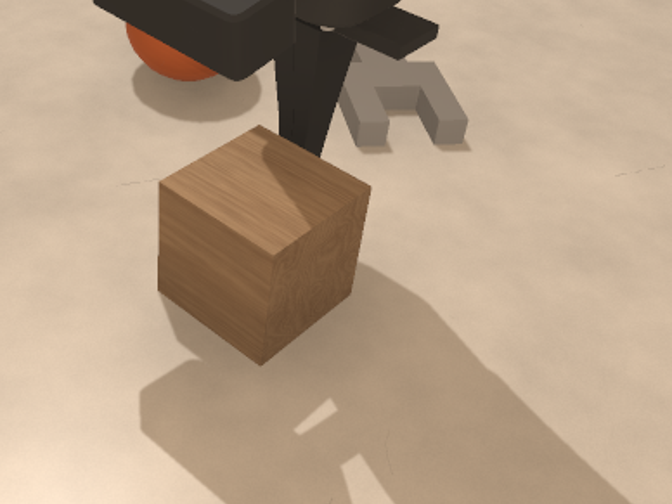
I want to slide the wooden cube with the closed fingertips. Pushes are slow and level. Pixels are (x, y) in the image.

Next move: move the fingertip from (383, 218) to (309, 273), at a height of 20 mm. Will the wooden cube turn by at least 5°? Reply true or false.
true
